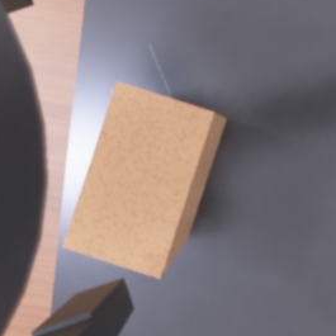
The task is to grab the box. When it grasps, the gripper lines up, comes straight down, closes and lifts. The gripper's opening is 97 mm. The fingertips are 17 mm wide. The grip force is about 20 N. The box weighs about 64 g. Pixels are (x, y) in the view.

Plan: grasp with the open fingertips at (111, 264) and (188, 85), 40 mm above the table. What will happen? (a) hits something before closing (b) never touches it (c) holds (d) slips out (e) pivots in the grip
c
